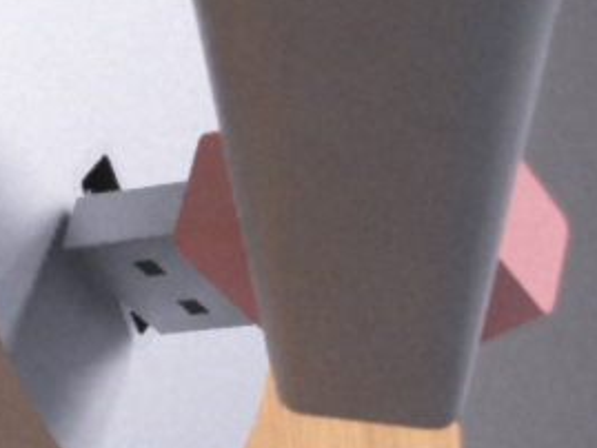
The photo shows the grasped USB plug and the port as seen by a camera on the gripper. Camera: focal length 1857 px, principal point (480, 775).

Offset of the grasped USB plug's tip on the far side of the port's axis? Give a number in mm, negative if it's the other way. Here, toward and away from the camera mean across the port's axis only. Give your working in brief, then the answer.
Tip at (118, 268), port at (123, 246)
Gap along the axis ≈ 1.2 mm
Pushed straight in, it lands at (104, 269)
Its miss has a component of 22.2 px towards the camera
Scale that way ≈ 6.65 px/mm
Offset = 22.2 / 6.65 = 3.3 mm
So: -3.3

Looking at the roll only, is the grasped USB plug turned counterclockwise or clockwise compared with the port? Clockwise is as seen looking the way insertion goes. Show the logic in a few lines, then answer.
Across its tip, its midline runs from (111, 295) to (125, 241)
Matched to the port, that would run from (102, 283) to (133, 253)
So it's rolled about 29° counterclockwise
So: counterclockwise

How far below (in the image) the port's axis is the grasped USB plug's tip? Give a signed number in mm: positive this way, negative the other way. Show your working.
Tip at (118, 268), port at (123, 246)
Gap along the axis ≈ 1.2 mm
Pushed straight in, it lands at (104, 269)
Its miss has a component of 21.4 px down in the image
Scale that way ≈ 13.89 px/mm
Offset = 21.4 / 13.89 = 1.5 mm
So: 1.5

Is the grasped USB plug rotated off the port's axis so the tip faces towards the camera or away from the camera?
away

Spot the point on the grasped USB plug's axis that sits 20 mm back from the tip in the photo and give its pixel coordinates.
(342, 240)

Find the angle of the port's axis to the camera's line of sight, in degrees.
61

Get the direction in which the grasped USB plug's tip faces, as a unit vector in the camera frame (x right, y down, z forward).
[-0.87, -0.04, 0.49]

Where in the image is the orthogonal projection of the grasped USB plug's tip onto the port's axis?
(136, 244)
